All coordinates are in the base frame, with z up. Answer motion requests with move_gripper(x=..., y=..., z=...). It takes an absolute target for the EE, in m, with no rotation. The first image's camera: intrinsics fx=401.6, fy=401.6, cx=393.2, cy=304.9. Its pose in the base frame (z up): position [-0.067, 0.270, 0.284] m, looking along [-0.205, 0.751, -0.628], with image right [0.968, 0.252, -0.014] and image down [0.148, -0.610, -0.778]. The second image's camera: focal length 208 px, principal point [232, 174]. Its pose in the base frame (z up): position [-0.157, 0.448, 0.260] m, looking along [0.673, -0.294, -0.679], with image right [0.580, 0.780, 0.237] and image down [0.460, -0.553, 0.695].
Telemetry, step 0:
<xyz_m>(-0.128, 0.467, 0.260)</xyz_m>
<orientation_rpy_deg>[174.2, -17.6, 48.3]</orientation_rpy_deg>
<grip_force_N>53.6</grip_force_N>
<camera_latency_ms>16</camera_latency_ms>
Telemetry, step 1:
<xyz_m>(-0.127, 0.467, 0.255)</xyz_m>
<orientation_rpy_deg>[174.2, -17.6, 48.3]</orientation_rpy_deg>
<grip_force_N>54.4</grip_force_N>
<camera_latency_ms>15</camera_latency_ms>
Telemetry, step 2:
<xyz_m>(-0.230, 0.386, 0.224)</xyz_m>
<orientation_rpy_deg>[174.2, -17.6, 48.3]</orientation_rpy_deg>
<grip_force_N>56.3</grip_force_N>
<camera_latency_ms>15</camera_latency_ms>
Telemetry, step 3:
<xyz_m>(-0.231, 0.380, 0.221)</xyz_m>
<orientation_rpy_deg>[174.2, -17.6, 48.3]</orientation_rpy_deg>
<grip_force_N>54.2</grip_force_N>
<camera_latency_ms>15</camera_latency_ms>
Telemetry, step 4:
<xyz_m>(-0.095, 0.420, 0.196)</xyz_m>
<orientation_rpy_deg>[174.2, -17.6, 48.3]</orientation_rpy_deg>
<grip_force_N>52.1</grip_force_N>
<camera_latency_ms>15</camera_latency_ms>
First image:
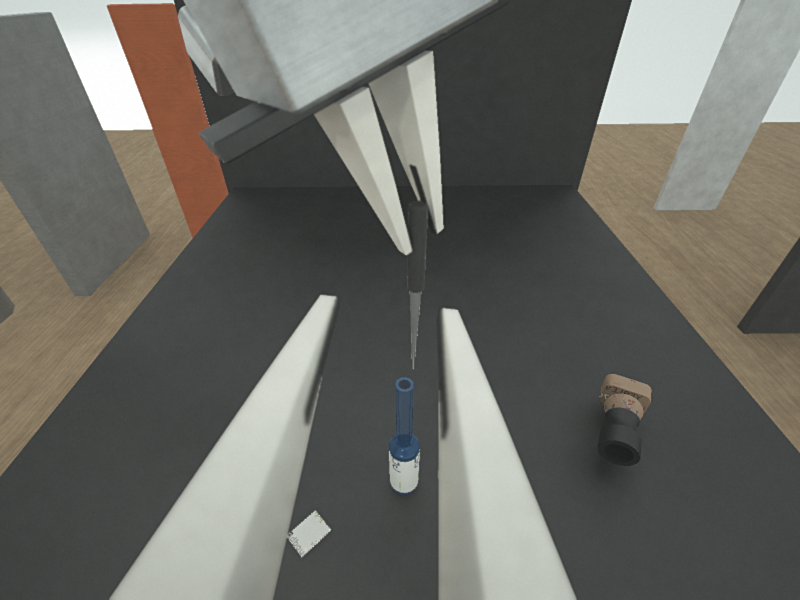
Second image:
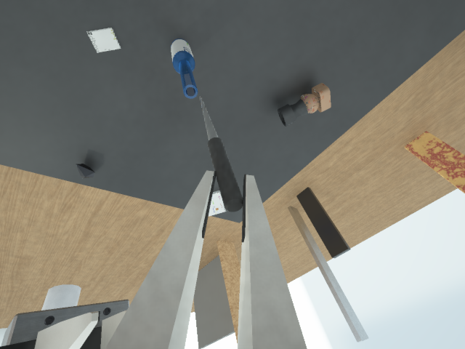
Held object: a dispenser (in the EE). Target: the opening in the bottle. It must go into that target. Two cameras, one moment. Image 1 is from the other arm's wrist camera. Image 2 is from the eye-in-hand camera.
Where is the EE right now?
(-0.095, 0.420, 0.196)
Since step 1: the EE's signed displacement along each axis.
(0.032, -0.047, -0.059)
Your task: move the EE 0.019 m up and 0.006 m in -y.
move_gripper(x=-0.095, y=0.414, z=0.215)
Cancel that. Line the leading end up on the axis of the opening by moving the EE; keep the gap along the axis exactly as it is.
move_gripper(x=-0.099, y=0.416, z=0.196)
